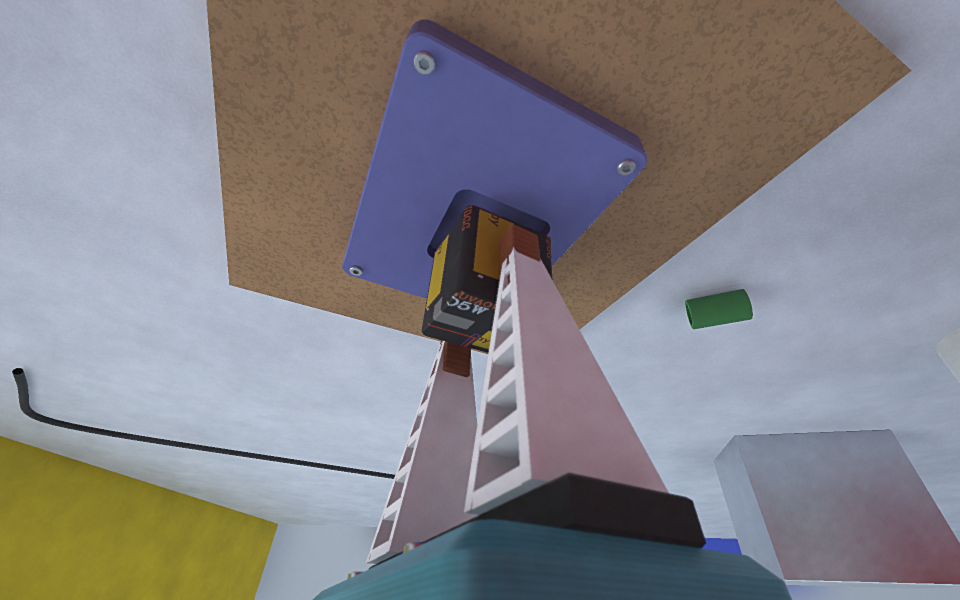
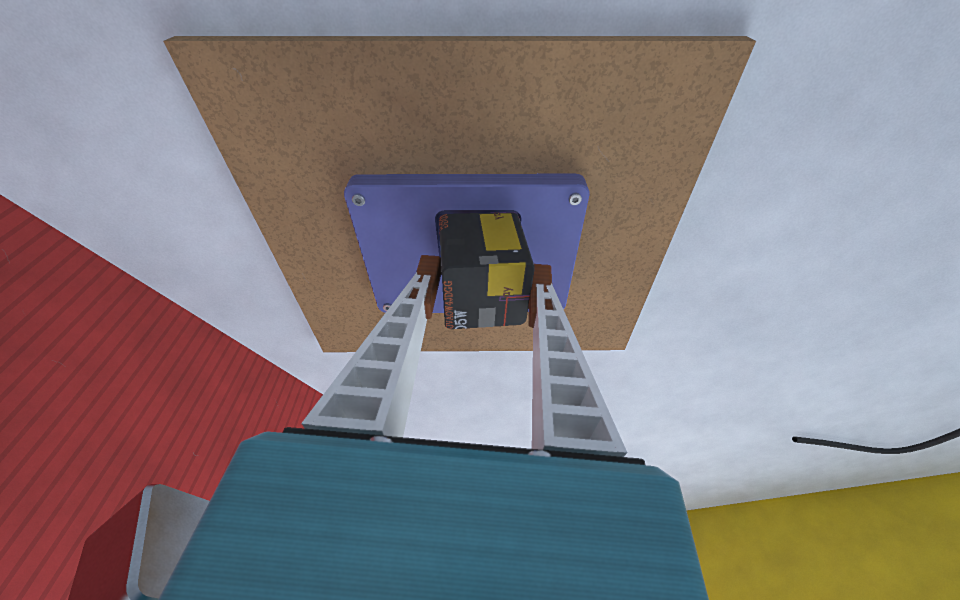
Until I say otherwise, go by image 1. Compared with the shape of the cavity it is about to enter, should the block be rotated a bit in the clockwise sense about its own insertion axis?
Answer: No
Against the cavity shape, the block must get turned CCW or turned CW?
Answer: CCW
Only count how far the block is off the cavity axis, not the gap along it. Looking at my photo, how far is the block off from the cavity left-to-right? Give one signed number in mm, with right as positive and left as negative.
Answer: +1.6 mm
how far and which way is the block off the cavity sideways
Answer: 1.6 mm right
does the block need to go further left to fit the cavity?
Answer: yes
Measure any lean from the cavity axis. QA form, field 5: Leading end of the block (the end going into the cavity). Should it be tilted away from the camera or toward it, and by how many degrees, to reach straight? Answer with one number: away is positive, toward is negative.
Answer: 6.2°
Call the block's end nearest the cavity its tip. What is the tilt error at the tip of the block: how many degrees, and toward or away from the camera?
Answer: 6.2° toward the camera
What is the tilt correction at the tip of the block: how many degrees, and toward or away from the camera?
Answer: 6.2° away from the camera
